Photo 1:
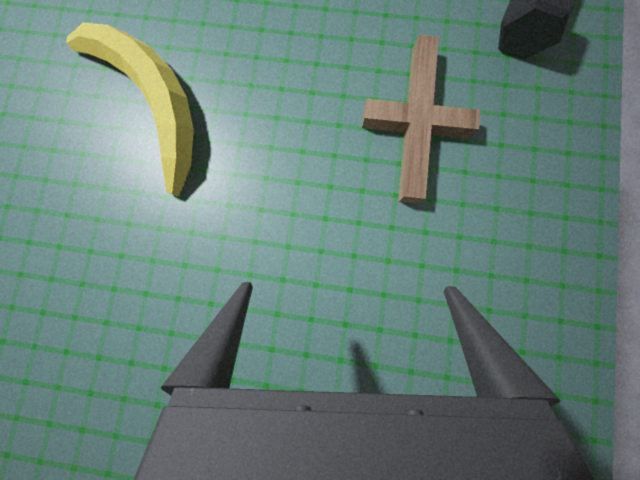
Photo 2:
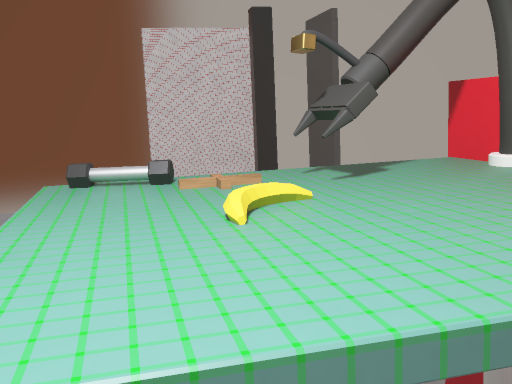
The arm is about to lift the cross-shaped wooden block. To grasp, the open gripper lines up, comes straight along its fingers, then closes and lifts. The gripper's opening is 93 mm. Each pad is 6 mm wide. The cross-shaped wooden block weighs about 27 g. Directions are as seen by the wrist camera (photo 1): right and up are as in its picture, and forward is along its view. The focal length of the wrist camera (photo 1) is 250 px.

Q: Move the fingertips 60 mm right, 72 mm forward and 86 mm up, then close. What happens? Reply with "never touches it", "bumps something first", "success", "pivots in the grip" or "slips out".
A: success

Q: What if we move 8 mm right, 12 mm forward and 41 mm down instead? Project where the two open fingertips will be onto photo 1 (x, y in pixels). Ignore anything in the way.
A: (273, 357) and (448, 362)

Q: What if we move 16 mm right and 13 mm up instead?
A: (284, 259) and (477, 262)
